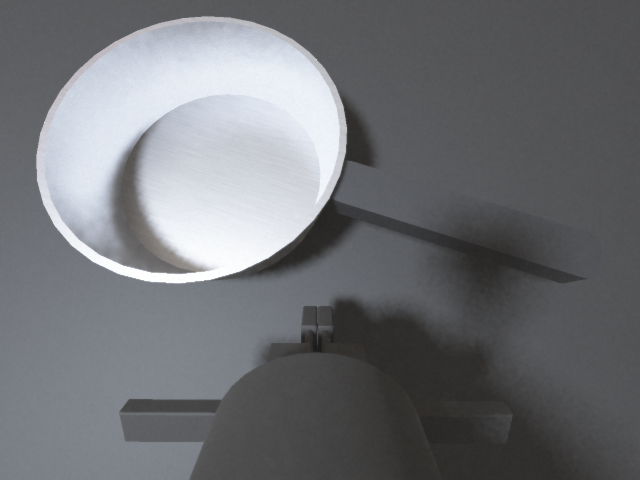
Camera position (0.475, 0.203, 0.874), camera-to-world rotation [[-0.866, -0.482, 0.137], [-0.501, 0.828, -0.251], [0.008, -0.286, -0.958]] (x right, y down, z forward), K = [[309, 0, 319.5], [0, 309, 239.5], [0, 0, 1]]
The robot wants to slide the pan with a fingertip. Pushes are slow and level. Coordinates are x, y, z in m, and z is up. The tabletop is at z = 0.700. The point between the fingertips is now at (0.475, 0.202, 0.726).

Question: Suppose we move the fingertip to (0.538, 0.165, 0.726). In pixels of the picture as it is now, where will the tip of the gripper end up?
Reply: (248, 202)

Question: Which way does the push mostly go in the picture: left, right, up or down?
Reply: up

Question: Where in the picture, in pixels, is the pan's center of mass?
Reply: (229, 168)

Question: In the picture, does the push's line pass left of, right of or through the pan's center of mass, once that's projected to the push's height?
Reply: Through it

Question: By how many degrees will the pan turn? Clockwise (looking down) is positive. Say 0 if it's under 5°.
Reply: 0
